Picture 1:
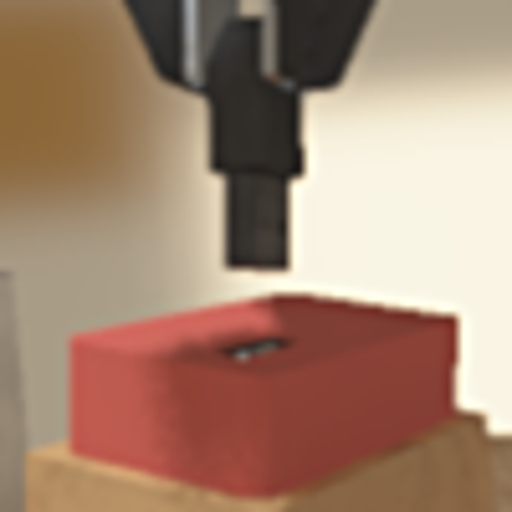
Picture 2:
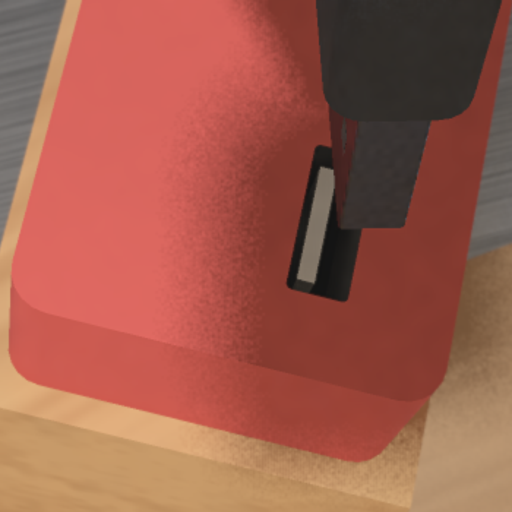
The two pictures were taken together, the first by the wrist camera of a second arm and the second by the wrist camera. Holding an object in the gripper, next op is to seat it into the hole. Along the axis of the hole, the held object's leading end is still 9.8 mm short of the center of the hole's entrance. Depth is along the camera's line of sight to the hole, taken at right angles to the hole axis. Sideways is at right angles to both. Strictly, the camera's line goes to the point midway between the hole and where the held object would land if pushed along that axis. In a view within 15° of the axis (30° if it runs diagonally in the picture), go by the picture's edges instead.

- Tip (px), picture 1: (258, 271)
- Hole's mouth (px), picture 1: (257, 347)
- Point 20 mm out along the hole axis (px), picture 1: (261, 191)
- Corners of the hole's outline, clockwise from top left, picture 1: (212, 352), (270, 337), (300, 342), (243, 358)
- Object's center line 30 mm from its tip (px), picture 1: (256, 37)
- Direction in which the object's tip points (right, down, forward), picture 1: [0.02, 1.00, -0.06]
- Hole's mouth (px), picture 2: (331, 222)
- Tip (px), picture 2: (364, 158)
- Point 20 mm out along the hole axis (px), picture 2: (406, 74)
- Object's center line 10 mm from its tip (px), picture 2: (385, 53)
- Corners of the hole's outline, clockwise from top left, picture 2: (315, 143), (376, 158), (347, 303), (285, 287)
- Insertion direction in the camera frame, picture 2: [-0.11, 0.23, 0.97]
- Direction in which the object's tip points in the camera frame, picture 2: [0.01, 0.39, 0.92]
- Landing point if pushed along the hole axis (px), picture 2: (331, 223)
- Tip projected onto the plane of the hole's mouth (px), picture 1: (256, 347)

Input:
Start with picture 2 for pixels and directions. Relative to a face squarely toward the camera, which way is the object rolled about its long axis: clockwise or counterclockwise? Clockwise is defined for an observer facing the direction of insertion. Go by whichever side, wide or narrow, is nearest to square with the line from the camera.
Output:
Counterclockwise

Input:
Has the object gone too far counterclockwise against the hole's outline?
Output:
Yes

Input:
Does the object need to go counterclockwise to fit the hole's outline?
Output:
No

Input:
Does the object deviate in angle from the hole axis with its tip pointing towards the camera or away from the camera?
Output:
Towards

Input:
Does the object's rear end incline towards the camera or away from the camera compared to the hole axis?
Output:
Away
